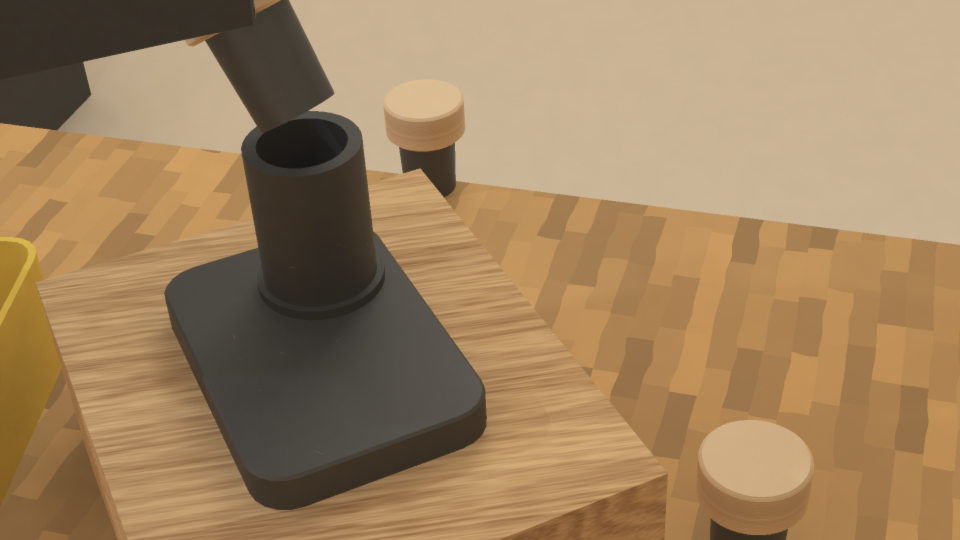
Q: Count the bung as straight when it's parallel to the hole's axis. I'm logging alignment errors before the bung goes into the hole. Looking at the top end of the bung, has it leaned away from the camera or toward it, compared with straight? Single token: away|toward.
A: away

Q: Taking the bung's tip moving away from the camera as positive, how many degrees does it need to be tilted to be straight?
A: 26°

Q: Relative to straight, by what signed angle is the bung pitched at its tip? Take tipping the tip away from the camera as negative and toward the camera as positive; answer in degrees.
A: +26°

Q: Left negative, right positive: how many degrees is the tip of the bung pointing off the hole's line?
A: 21°

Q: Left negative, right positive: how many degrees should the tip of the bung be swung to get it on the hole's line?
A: -21°

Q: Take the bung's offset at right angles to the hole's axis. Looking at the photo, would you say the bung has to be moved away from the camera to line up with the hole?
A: No
